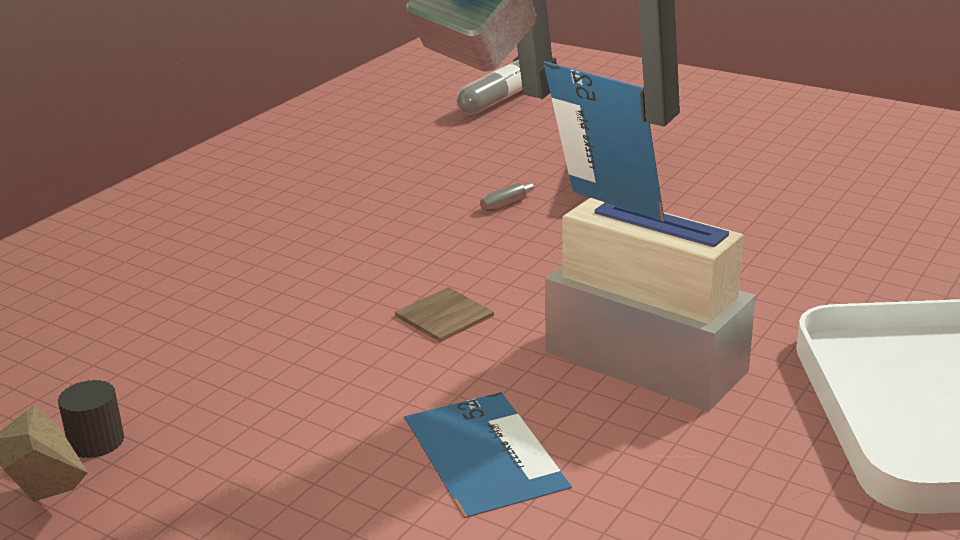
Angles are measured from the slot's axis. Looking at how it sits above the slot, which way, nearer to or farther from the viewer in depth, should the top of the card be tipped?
Away from the viewer
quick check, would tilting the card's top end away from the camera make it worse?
no
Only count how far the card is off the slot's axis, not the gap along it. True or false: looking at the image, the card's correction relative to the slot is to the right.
True
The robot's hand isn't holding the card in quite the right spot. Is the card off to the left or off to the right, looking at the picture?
It's off to the left.
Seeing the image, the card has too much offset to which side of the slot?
The left
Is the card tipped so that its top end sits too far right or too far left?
left
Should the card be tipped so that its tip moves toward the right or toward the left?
Its tip should move toward the left.
